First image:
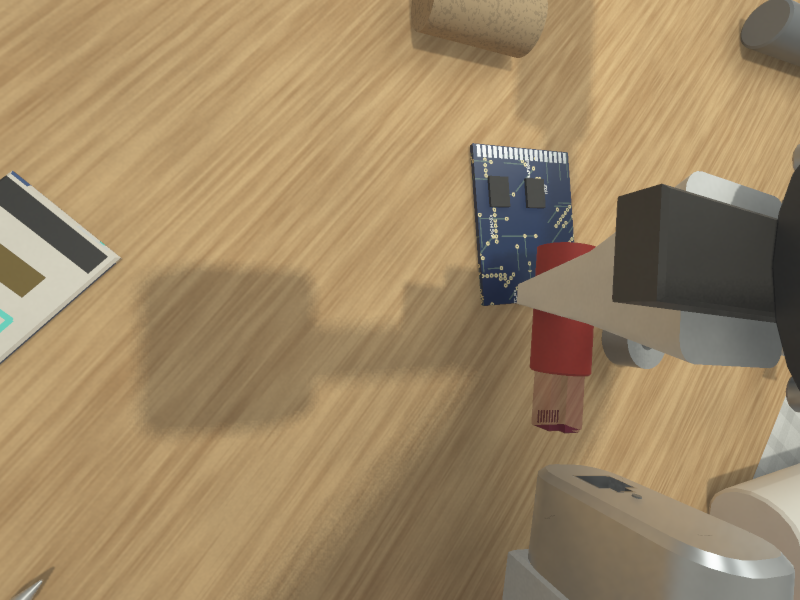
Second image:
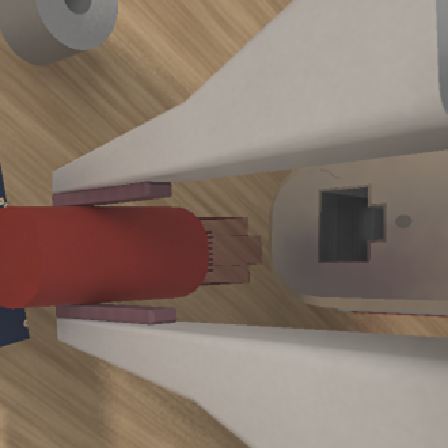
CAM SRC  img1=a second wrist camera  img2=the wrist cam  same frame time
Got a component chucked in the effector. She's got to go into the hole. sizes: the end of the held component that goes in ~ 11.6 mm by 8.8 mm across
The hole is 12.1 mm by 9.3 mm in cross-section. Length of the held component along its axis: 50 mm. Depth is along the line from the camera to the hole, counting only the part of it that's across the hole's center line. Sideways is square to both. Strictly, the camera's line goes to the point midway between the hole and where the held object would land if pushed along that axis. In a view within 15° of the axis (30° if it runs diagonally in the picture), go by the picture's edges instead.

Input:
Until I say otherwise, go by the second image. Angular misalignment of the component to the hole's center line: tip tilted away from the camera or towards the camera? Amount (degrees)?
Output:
away, 1 degree
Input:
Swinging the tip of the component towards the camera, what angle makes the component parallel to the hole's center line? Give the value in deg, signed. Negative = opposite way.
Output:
+1
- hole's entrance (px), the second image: [343, 225]
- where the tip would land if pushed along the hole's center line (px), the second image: [266, 253]
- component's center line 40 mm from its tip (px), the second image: [58, 255]
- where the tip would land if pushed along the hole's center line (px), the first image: [552, 463]
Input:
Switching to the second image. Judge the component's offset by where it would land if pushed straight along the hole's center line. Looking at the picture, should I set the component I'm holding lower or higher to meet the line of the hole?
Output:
higher
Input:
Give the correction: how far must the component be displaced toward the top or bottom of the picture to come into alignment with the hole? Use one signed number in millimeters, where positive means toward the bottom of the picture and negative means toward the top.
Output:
-6.3 mm
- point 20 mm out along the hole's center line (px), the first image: [612, 400]
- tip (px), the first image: [556, 427]
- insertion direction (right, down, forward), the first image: [-0.15, 0.98, -0.09]
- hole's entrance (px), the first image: [604, 481]
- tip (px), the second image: [231, 250]
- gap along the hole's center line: 9.5 mm
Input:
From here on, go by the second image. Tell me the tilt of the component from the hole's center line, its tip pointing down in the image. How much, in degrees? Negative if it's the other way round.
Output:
-4
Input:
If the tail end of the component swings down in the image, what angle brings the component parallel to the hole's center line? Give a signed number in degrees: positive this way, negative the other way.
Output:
-4
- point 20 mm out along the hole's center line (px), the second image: [263, 216]
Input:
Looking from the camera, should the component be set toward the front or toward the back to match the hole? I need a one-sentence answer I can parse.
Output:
It should be set toward the front.
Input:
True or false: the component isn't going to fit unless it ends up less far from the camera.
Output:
True
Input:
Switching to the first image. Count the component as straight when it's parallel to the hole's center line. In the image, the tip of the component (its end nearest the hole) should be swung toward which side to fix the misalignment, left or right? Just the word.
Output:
left
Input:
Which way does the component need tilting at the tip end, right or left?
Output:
Left
